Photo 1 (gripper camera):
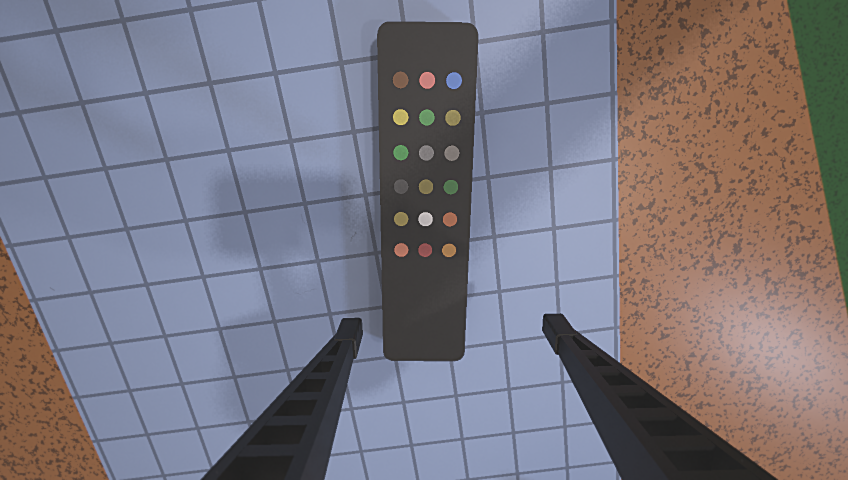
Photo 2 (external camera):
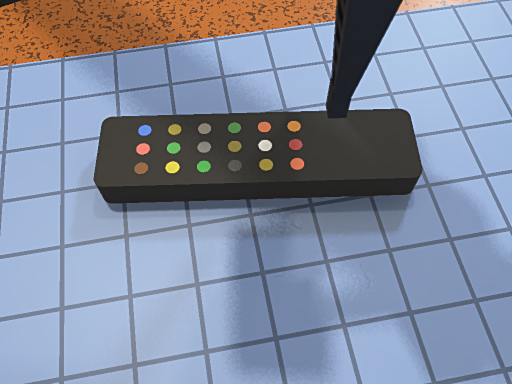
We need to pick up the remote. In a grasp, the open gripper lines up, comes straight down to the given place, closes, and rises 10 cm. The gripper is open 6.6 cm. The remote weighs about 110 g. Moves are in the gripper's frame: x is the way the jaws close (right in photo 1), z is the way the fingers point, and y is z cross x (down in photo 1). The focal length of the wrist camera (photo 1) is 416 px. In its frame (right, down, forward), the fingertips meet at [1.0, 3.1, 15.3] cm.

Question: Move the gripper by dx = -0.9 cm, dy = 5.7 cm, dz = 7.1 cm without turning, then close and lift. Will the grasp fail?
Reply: Yes.
